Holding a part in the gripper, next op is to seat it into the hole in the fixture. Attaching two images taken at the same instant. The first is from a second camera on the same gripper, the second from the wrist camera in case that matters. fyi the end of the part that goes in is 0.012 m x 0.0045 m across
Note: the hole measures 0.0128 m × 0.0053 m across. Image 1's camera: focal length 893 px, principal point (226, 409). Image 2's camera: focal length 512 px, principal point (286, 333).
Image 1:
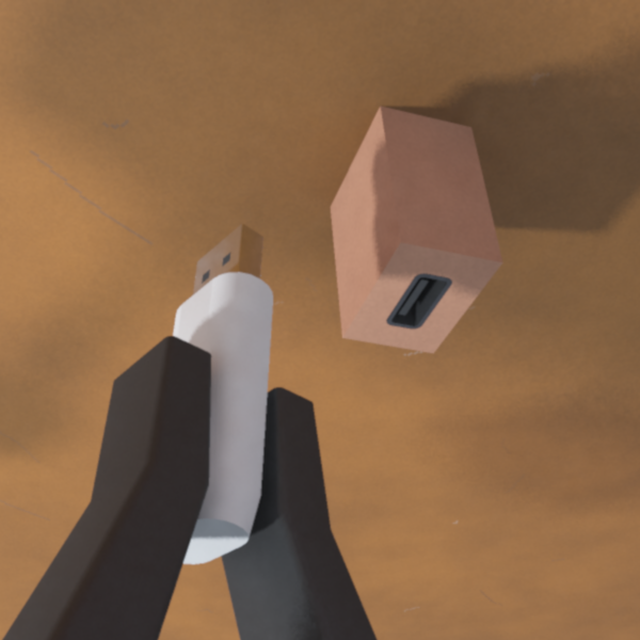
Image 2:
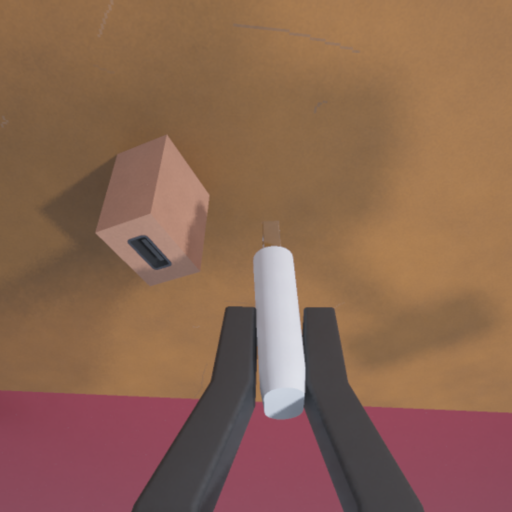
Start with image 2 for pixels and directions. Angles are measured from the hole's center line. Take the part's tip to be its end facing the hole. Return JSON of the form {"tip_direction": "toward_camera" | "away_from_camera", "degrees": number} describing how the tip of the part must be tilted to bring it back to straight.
{"tip_direction": "toward_camera", "degrees": 3}
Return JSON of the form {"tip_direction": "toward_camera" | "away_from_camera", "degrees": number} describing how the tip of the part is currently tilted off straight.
{"tip_direction": "away_from_camera", "degrees": 3}
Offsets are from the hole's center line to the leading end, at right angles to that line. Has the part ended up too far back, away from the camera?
No
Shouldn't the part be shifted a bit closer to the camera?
No
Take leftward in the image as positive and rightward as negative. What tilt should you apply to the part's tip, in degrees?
-4°
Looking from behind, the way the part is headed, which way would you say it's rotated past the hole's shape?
Clockwise.
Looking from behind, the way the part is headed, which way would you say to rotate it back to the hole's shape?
Counterclockwise.
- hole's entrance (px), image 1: (418, 302)
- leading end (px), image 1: (229, 249)
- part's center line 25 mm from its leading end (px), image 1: (217, 371)
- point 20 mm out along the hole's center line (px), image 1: (432, 395)
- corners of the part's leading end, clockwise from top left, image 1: (196, 261), (242, 222), (264, 236), (217, 274)
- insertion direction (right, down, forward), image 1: [0.00, -0.83, 0.55]
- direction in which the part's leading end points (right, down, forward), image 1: [0.08, -0.82, 0.57]
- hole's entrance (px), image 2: (150, 253)
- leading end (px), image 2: (270, 236)
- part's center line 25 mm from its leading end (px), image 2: (276, 306)
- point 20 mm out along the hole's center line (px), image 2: (139, 307)
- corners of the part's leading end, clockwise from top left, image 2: (262, 220), (278, 220), (278, 251), (263, 252)
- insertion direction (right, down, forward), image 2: [0.00, -0.83, 0.55]
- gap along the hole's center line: 1.7 mm
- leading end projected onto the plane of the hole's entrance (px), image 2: (270, 232)
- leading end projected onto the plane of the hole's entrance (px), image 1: (229, 241)
